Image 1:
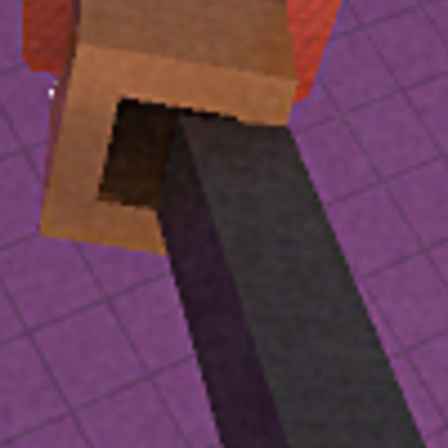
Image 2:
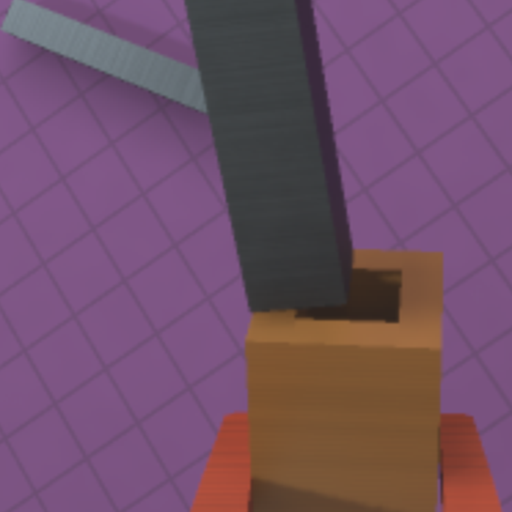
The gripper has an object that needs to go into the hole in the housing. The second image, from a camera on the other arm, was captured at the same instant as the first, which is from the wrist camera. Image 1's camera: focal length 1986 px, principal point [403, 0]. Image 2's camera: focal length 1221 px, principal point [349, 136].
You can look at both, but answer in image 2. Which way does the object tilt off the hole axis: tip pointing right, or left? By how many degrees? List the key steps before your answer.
Tip at [303, 284]
20 mm back along its center line: [269, 102]
If it were straight, that would be at [300, 101]
The difference has a component of 30.5 px left
At about 10.64 px/mm, that's 30.5 / 10.64 = 2.9 mm
Its back end leans asin(2.9 / 20) = 8° that way, so its tip points right
Answer: Right, 8°
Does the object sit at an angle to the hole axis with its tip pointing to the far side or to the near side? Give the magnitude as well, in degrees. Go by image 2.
Near side, 1°
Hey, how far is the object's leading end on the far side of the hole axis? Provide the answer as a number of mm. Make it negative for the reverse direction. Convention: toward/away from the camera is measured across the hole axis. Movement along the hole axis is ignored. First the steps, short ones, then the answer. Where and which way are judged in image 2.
Image 2: tip at [303, 284], hole at [350, 293]
Image 1: tip at [221, 169], hole at [166, 158]
Let g be the gap along the axis, d the offset away from image 2's camera, and s the offset to the right in image 2
s ≈ -4.7 mm
In image 2 it looks 0.9 mm out along the axis: 0.86 g + 0.52 d + 0.01 s = 0.9
In image 1 it looks 1.0 mm out along the axis: 0.47 g + 0.87 d - 0.11 s = 1.0
Solving: g = 1.1 mm, d = -0.1 mm
Answer: -0.1
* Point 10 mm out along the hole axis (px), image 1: [168, 217]
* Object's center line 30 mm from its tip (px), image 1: [295, 377]
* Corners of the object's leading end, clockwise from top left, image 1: [178, 113], [288, 125], [263, 222], [155, 212]
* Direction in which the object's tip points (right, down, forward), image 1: [-0.26, -0.42, 0.87]
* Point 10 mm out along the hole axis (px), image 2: [350, 206]
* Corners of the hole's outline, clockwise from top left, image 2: [305, 266], [402, 270], [398, 322], [294, 318]
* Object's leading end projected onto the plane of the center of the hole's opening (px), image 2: [304, 294]
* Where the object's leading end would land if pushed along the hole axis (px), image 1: [221, 162]
